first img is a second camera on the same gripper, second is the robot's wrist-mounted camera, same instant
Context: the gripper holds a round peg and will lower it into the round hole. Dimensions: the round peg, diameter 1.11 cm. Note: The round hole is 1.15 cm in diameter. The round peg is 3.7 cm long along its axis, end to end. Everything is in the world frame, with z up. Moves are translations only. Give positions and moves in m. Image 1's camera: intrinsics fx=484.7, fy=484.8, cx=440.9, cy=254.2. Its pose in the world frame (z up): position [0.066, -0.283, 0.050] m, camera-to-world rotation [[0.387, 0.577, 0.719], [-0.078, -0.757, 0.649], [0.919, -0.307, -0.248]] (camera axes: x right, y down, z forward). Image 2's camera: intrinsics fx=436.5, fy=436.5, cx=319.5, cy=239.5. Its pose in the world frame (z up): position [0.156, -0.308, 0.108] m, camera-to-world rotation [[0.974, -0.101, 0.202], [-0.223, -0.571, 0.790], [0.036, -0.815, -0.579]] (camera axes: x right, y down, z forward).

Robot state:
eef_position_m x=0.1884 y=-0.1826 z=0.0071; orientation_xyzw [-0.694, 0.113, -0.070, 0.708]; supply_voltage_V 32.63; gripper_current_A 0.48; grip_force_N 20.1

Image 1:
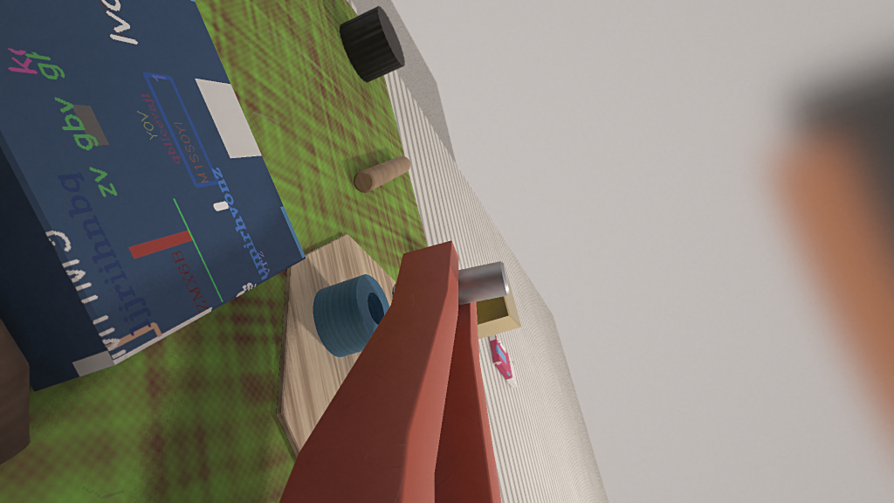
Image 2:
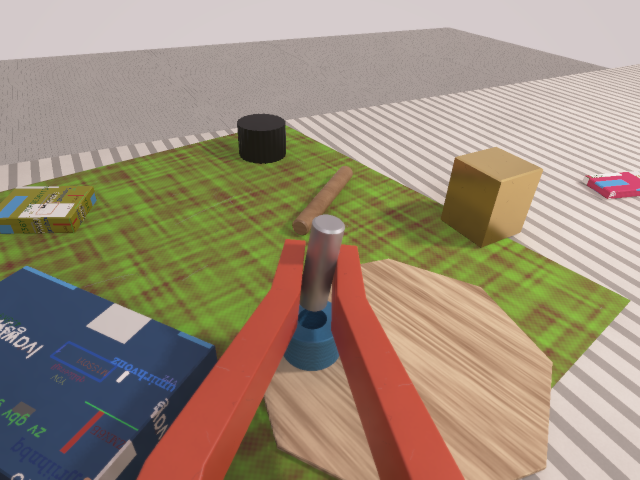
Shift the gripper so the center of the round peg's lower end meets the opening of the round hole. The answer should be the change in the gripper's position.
x=0.0001 y=-0.0007 z=-0.0078

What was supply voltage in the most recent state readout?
32.63 V

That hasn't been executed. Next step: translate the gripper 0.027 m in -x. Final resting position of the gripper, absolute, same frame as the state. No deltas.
x=0.1614 y=-0.1826 z=0.0071
